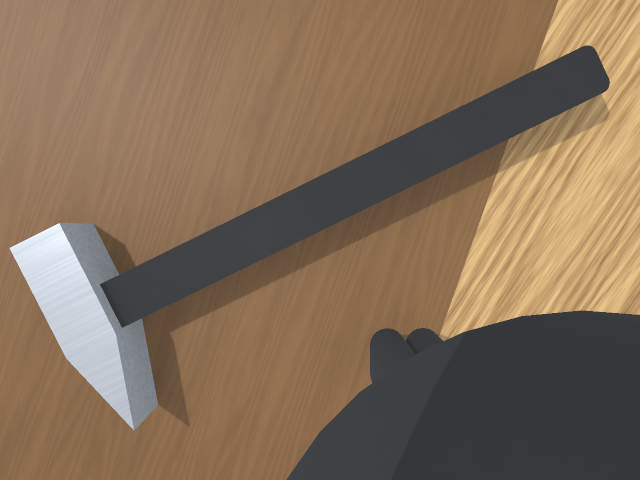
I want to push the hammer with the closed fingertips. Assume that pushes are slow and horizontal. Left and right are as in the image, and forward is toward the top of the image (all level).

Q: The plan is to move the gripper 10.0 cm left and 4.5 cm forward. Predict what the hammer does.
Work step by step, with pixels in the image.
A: The push goes from (404, 358) to (136, 237).
In the image, it goes mostly left.
The center of mass is at (128, 291). Projected to the push's height, it's at (124, 292).
The push's line passes above the center of mass.
Pushing left, above the center of mass, turns it counterclockwise.
Answer: It slides, and turns counterclockwise by about 50° (seen from above).
